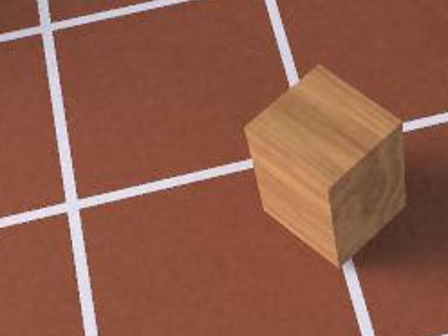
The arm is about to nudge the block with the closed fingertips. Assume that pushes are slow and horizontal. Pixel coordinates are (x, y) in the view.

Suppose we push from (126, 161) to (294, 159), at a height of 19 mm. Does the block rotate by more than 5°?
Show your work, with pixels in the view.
In the view, it goes mostly right.
The center of mass is at (329, 168). Projected to the push's height, it's at (327, 157).
The push's line passes through the center of mass.
Pushing right, through the center of mass, slides it with almost no turn.
Answer: No.
